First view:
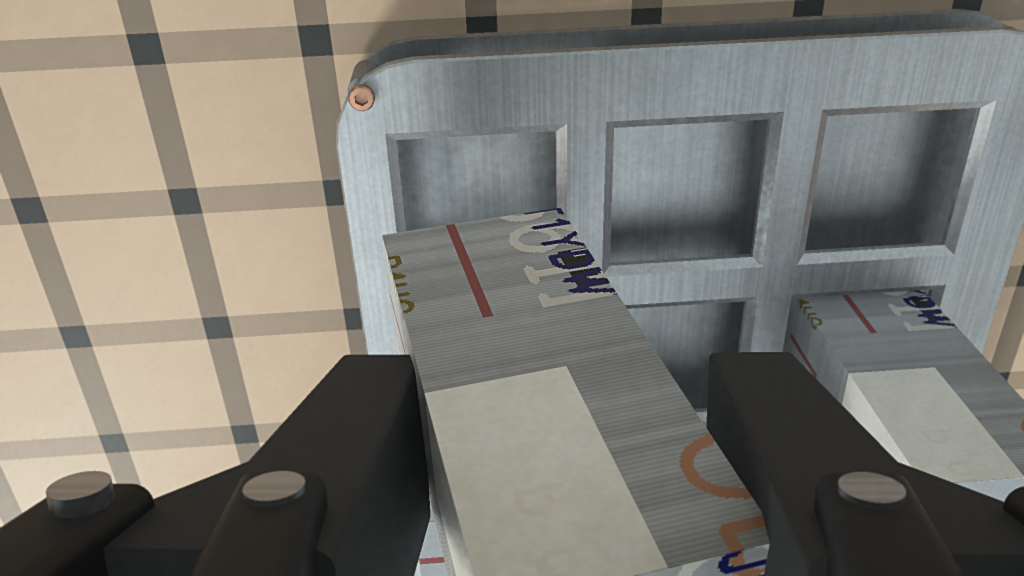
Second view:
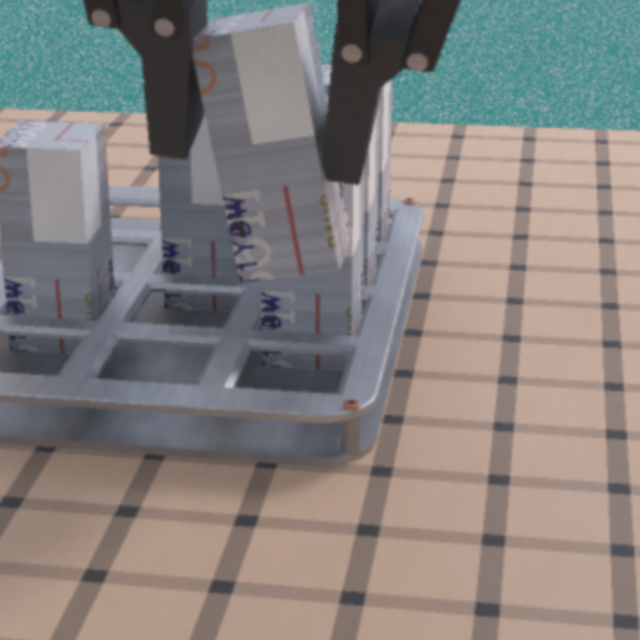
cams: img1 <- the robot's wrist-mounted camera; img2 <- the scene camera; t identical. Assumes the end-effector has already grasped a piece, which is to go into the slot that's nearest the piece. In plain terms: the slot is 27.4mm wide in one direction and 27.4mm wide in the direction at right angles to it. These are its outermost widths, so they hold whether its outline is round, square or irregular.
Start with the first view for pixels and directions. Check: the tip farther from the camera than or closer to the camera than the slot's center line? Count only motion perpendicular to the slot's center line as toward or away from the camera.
Closer
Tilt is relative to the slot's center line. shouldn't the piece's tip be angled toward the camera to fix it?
no
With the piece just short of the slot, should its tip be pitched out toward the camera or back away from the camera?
Back away from the camera
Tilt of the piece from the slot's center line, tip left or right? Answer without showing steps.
Left
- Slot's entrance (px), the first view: [481, 210]
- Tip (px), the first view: [477, 296]
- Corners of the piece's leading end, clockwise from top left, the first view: [381, 234], [560, 207], [560, 349], [401, 379]
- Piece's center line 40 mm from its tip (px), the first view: [558, 492]
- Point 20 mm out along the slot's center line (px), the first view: [485, 266]
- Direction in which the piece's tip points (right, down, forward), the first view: [-0.25, -0.53, 0.81]
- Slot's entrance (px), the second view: [292, 365]
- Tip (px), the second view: [297, 260]
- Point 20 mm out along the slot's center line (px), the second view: [292, 296]
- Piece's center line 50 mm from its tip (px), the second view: [260, 68]
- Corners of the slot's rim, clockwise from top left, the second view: [251, 342], [350, 348], [336, 391], [231, 384]
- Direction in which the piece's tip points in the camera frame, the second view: [0.19, 0.91, 0.36]
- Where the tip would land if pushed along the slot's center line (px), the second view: [297, 367]
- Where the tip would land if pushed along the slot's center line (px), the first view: [471, 205]
